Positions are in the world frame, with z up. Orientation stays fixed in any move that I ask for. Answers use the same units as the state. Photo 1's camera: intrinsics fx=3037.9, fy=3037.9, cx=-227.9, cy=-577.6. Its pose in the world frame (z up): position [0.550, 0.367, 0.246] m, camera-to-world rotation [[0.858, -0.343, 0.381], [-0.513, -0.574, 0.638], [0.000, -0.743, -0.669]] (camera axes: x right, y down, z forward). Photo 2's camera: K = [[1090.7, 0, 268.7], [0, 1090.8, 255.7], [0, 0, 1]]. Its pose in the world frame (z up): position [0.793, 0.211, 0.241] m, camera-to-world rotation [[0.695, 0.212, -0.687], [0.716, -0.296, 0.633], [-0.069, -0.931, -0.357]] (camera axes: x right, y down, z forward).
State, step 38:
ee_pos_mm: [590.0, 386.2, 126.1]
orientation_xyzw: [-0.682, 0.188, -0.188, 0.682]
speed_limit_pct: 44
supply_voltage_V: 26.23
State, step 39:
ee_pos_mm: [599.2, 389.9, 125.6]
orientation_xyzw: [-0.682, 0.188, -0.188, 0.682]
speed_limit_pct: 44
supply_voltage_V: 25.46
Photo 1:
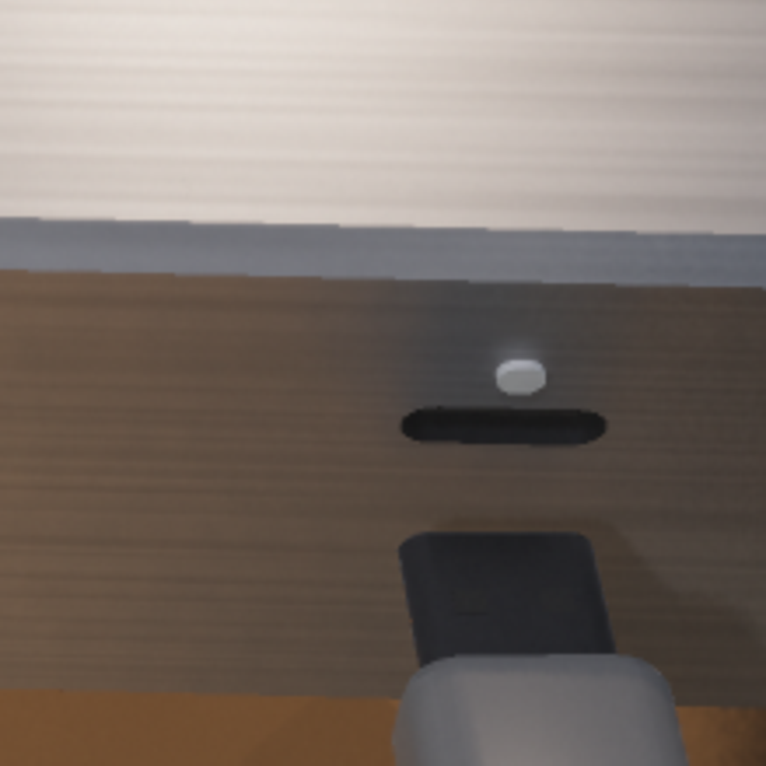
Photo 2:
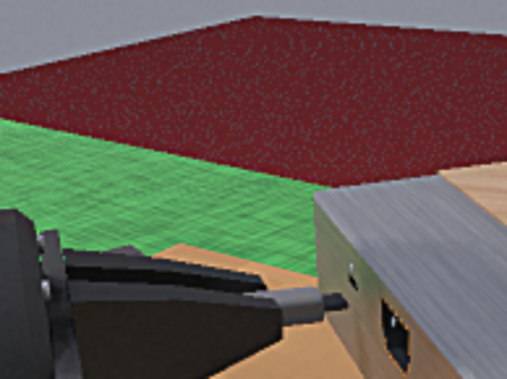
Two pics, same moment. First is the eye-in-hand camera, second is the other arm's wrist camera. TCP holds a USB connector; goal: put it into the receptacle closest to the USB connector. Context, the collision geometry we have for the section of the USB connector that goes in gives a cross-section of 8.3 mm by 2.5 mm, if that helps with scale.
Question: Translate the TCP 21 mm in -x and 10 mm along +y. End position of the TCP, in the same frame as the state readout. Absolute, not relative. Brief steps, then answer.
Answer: Now at [599.2, 389.9, 125.6]
Move by [-21.0, 10.0, 0.0]
x: 599.2 - 21.0 = 578.2
y: 389.9 + 10.0 = 399.9
z: 125.6 + 0.0 = 125.6
So: [578.2, 399.9, 125.6]

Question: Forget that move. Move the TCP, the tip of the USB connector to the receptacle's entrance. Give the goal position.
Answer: [600.6, 392.1, 130.7]

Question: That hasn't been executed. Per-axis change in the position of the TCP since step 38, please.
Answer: [9.2, 3.7, -0.5]
